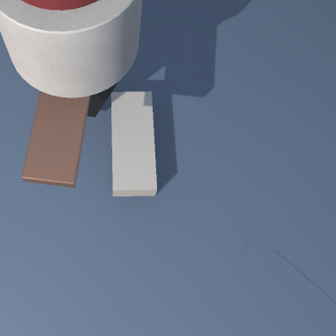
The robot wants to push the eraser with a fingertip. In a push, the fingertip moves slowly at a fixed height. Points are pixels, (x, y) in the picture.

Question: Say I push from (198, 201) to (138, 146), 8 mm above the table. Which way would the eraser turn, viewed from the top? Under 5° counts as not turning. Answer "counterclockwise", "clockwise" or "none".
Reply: clockwise
